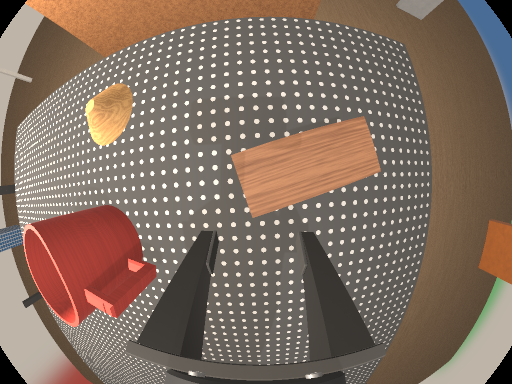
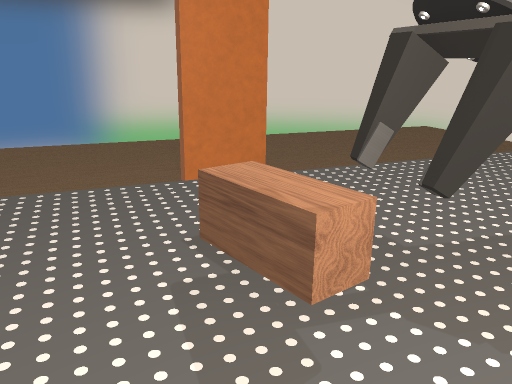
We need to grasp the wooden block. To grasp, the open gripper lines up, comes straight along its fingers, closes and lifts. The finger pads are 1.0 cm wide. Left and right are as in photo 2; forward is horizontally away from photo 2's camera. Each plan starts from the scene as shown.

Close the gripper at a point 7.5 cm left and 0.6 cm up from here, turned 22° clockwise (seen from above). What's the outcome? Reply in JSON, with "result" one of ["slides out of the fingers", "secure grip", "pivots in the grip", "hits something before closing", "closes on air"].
{"result": "closes on air"}

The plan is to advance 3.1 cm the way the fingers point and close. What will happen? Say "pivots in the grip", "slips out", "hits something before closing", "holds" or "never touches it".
hits something before closing

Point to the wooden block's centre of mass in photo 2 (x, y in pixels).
(277, 220)

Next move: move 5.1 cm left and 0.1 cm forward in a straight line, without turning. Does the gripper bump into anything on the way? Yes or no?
No

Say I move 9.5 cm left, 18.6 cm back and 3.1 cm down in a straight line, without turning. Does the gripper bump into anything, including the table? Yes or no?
Yes

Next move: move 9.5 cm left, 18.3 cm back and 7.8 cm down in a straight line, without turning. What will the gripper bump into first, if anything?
The wooden block
